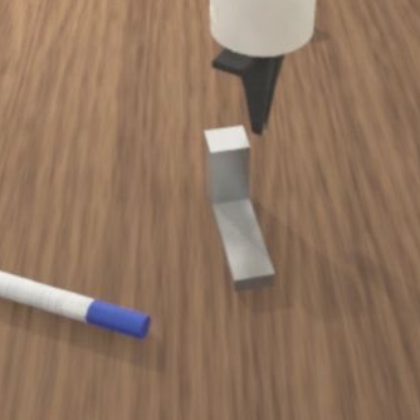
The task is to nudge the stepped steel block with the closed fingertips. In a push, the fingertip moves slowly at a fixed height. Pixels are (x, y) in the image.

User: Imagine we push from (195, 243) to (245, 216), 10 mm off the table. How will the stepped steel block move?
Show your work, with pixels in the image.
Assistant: In the image, it goes mostly right.
The center of mass is at (232, 198). Projected to the push's height, it's at (232, 210).
The push's line passes below the center of mass.
Pushing right, below the center of mass, turns it counterclockwise.
Answer: It slides, and turns counterclockwise by about 35° (seen from above).
